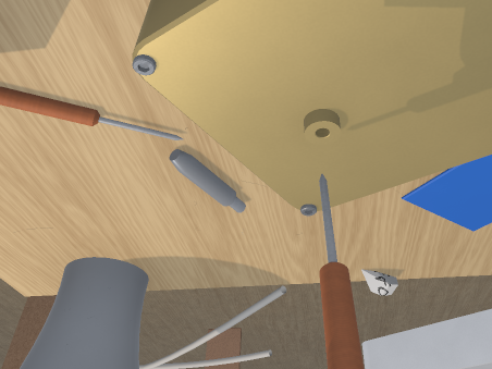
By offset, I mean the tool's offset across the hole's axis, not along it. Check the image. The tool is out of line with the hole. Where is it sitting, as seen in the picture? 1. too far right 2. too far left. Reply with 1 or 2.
2

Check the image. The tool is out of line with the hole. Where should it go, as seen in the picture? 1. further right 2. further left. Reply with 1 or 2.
1

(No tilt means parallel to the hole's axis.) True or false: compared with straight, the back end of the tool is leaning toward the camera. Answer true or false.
true

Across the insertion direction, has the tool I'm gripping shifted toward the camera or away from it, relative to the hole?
It has shifted away from the camera.

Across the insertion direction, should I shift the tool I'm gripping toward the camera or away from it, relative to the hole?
I should shift it toward the camera.
